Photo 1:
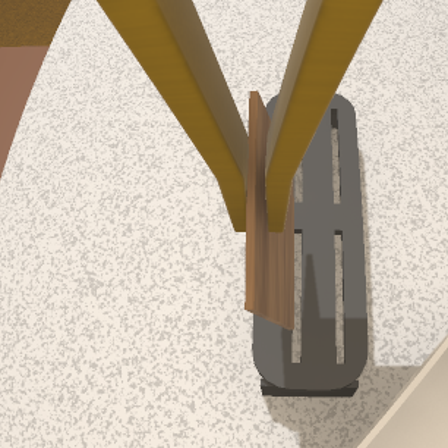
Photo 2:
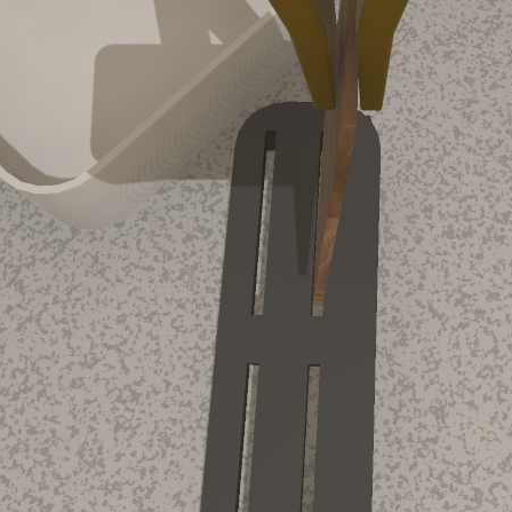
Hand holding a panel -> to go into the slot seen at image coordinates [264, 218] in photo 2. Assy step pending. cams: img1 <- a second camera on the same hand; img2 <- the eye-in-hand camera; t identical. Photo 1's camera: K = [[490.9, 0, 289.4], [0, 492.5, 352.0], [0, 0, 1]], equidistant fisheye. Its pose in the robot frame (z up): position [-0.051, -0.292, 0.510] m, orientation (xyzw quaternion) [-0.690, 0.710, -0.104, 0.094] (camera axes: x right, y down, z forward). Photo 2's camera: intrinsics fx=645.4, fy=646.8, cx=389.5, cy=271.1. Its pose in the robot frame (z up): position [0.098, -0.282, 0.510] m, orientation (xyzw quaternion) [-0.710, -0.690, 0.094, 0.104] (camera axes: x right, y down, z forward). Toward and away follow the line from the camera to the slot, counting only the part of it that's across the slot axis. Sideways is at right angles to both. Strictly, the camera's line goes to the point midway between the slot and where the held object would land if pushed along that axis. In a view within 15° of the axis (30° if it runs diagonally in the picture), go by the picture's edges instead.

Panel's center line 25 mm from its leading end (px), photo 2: [332, 143]

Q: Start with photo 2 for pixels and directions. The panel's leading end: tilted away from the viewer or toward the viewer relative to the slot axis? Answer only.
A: Toward

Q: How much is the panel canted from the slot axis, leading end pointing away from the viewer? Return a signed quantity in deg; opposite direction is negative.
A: -10

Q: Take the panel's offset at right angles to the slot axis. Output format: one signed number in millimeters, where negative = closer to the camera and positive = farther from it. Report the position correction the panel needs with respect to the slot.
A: 13.2

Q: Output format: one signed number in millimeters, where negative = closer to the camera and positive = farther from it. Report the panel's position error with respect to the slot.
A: -13.2
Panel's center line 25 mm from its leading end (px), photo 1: [278, 231]

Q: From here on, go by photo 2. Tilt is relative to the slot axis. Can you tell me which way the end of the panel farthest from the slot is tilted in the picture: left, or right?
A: Right

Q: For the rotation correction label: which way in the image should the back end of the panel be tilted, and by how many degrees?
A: Left, 14°
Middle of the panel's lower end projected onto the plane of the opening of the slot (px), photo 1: [290, 278]
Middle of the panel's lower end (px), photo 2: [323, 207]
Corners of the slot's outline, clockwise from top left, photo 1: [334, 230], [342, 230], [345, 363], [336, 363]
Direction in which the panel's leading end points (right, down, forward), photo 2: [-0.18, 0.50, 0.85]
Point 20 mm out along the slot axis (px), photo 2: [251, 192]

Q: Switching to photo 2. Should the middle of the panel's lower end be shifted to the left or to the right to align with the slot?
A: Left

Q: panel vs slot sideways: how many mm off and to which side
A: 16.6 mm, right
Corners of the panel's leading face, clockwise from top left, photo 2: [323, 125], [331, 126], [322, 305], [312, 304]
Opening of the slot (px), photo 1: [339, 293]
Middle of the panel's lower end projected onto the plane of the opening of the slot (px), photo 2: [330, 238]
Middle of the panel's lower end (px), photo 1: [290, 249]
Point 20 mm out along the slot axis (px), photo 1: [345, 271]

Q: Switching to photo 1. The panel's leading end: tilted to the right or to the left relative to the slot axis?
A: Right

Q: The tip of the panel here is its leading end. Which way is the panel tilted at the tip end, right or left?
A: Right

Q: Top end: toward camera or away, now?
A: toward

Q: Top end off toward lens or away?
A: toward
